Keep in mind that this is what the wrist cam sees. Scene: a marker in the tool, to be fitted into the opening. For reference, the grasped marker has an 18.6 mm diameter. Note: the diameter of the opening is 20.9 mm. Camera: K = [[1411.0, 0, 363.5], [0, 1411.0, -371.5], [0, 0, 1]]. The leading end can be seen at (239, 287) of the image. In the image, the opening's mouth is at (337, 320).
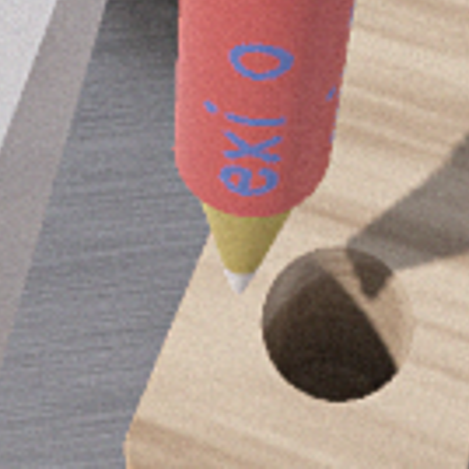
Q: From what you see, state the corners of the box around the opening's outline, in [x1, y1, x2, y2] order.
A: [261, 246, 413, 402]

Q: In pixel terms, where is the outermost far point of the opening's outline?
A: (340, 246)

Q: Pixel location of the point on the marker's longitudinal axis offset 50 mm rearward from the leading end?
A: (262, 57)

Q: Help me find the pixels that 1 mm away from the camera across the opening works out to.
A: 7.5

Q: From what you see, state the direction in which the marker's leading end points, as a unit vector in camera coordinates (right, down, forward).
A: [-0.10, 0.79, 0.60]

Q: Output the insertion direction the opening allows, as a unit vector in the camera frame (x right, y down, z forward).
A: [-0.06, 0.76, 0.65]

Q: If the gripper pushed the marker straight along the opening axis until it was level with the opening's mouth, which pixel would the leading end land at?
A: (238, 317)

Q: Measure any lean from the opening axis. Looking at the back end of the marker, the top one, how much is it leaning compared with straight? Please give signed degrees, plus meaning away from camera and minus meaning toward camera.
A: +3.2°

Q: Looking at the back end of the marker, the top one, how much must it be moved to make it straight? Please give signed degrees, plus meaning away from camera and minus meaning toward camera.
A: -3.2°
